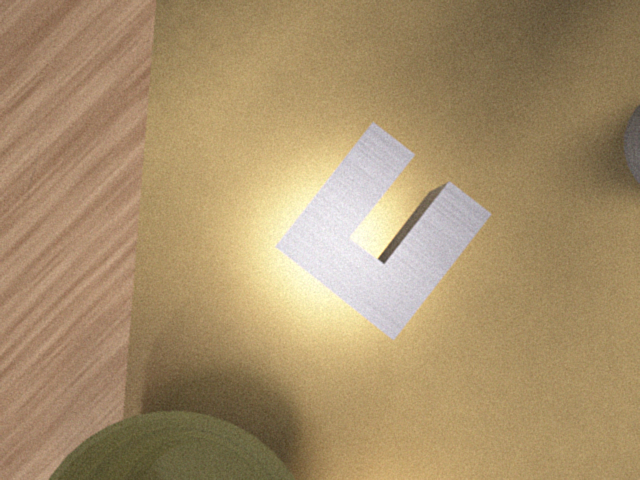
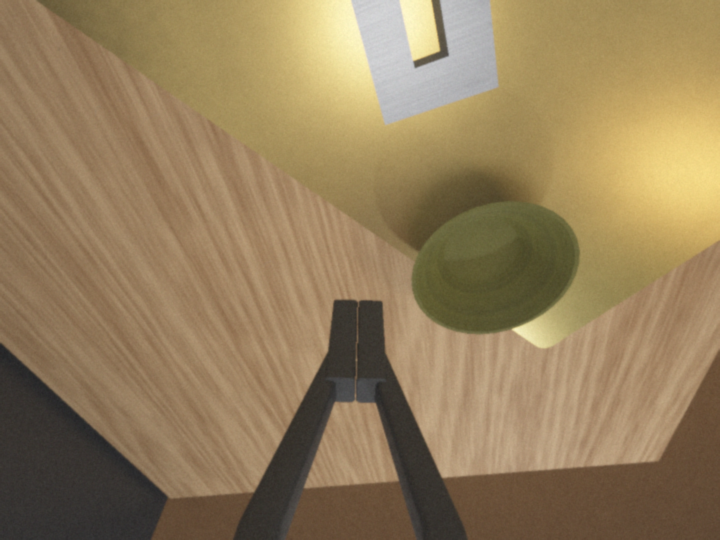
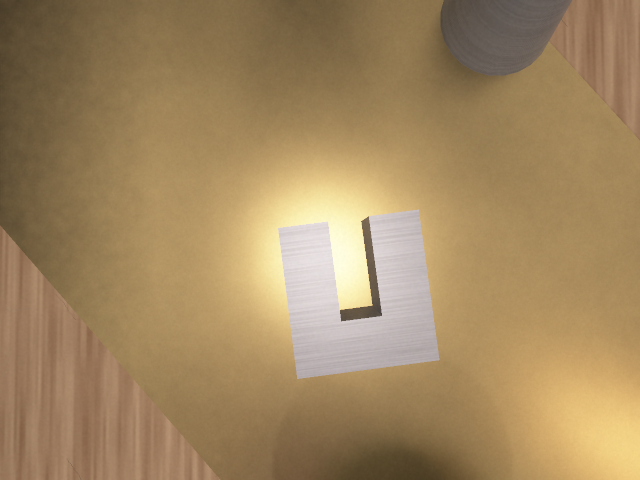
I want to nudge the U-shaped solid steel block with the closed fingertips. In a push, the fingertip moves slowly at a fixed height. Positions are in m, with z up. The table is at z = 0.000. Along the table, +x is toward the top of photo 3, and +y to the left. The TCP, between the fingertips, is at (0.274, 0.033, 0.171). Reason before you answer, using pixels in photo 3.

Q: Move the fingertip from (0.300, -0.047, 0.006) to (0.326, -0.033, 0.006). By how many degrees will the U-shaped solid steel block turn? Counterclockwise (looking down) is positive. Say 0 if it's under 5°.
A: Center of mass: (355, 295)
Path: (401, 377) to (376, 332)
Looking along the push, its line passes 0.001 m right of the center of mass.
That leaves almost no lever to turn it.
Answer: 0
